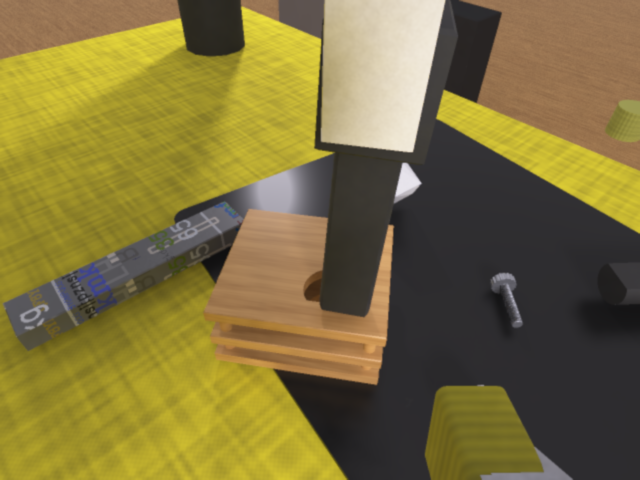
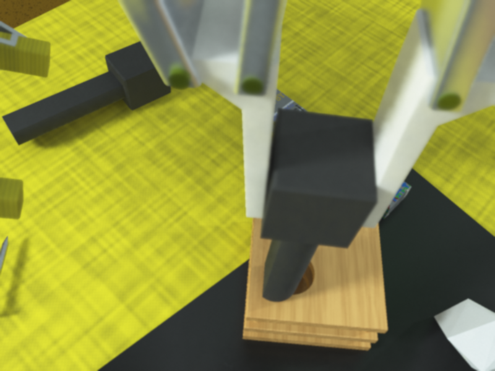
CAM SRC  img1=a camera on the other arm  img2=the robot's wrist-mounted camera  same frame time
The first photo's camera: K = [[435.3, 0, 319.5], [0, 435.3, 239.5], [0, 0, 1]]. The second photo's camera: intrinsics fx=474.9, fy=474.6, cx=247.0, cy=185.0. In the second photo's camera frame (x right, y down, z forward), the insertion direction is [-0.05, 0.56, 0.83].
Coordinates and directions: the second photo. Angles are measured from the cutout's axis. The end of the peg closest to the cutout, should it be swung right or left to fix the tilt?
It should be swung right.

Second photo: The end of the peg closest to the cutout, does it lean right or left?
It leans left.

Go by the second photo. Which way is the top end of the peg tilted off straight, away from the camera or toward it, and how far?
Toward the camera, 2 degrees

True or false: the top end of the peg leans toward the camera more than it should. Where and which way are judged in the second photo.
True

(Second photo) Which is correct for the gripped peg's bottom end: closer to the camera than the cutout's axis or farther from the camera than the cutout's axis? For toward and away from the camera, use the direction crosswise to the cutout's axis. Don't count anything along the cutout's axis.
Closer

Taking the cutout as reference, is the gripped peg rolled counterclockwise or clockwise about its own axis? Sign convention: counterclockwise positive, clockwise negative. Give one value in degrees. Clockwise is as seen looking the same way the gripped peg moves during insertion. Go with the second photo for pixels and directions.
-1

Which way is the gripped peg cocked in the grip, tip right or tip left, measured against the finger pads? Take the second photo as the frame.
Left

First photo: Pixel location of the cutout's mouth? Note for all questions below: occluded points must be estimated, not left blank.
[331, 289]

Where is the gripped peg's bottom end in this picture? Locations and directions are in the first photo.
[344, 302]

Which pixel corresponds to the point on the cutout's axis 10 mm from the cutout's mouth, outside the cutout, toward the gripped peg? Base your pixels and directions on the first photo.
[331, 273]

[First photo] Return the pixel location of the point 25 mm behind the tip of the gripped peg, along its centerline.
[352, 257]

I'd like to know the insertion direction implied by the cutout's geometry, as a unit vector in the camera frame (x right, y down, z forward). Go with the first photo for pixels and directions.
[-0.01, 0.72, 0.69]

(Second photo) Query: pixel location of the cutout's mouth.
[291, 271]

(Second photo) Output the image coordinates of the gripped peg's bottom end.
[275, 281]

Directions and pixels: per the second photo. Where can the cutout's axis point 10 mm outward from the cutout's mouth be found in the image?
[293, 263]

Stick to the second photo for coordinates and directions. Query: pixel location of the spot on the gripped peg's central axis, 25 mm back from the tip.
[283, 261]

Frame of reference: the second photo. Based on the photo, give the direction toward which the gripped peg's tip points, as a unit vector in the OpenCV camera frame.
[-0.08, 0.51, 0.85]

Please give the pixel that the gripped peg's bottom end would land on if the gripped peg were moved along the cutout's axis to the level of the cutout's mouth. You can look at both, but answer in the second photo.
[275, 283]

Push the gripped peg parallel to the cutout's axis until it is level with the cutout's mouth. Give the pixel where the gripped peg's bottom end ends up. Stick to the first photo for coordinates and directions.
[344, 306]

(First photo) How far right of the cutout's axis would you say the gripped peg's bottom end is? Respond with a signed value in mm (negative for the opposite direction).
5.9
